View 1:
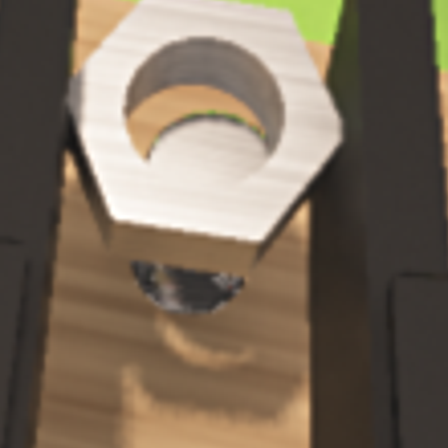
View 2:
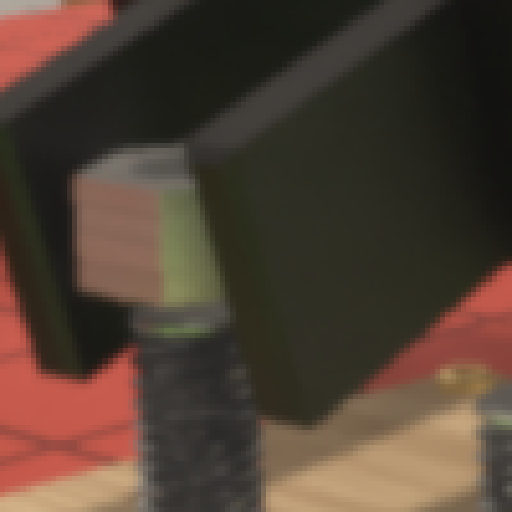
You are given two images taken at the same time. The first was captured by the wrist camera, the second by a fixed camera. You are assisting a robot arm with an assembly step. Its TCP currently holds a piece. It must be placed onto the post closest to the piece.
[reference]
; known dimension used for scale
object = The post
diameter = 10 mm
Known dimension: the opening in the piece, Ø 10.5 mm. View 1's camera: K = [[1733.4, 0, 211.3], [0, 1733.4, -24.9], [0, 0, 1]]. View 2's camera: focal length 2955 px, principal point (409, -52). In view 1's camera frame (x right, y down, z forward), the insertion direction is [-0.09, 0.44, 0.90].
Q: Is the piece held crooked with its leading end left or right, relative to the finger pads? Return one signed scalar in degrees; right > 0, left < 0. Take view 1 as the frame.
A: 0

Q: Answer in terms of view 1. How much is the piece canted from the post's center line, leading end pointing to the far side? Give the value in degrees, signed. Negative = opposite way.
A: 0
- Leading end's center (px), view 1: (193, 156)
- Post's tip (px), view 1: (212, 173)
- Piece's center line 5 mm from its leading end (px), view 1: (199, 130)
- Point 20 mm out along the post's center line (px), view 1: (242, 61)
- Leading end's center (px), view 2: (204, 279)
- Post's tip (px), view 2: (193, 308)
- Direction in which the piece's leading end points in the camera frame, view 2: [0.03, 0.99, 0.12]
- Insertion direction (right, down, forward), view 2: [0.03, 0.99, 0.12]
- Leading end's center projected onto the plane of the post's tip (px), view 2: (205, 311)
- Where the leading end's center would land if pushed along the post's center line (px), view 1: (191, 168)
